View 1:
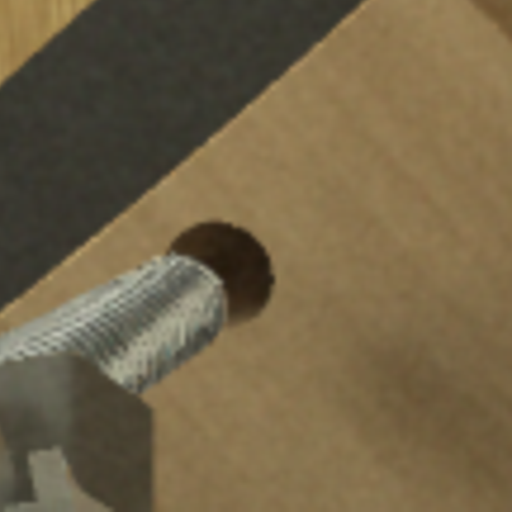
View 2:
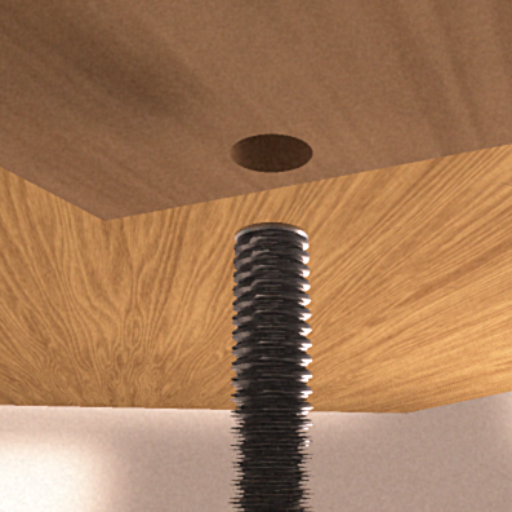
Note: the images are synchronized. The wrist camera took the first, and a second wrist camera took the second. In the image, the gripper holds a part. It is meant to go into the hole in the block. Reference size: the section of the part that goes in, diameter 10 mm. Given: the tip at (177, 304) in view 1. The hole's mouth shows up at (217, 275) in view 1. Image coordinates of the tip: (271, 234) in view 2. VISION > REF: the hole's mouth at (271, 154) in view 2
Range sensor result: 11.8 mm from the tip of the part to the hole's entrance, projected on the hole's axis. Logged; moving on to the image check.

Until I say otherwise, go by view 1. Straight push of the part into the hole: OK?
Yes. It's lined up and straight, so slide it straight in.
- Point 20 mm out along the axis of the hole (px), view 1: (145, 321)
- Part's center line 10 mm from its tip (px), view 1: (138, 328)
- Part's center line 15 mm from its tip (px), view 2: (271, 351)
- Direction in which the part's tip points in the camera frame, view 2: [0.00, -0.92, 0.39]
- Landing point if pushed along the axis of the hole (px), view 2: (271, 153)
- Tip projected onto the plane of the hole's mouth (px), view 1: (218, 278)
